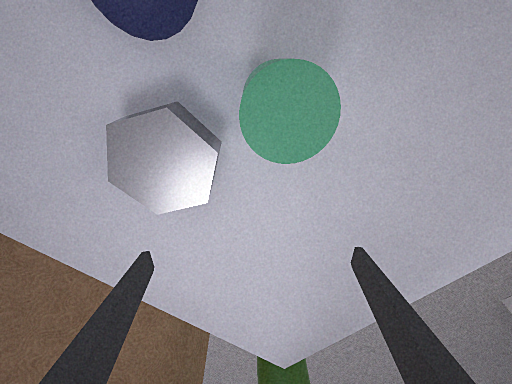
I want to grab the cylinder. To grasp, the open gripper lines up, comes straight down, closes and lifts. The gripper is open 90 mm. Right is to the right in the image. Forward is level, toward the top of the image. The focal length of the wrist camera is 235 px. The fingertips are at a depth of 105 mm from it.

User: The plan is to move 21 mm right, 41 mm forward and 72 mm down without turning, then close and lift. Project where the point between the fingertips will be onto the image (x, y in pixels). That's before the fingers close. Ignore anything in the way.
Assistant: [284, 125]

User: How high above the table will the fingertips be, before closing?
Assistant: 34 mm

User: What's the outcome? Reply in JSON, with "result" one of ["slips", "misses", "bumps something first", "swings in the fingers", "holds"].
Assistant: {"result": "holds"}

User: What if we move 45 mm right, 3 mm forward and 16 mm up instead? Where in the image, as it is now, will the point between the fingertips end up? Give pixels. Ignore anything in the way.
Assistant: [370, 279]

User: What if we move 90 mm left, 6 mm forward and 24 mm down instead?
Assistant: [77, 217]

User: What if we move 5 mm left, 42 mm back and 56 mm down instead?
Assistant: [246, 243]

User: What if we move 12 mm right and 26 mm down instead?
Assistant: [274, 221]

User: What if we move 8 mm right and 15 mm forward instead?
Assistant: [271, 229]

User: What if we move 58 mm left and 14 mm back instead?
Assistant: [129, 280]
